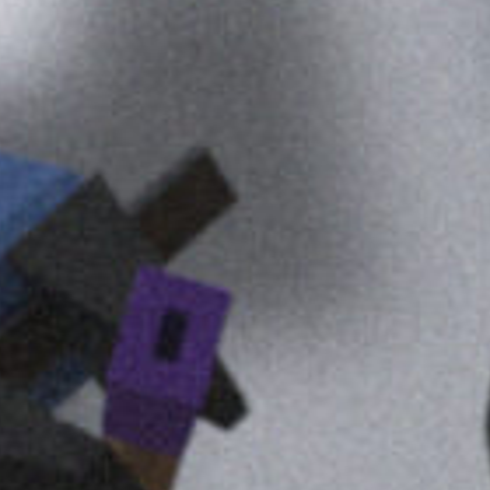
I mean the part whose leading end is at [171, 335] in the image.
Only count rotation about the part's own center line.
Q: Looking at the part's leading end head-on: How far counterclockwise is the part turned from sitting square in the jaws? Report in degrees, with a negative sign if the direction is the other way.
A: 30
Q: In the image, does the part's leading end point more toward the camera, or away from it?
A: toward
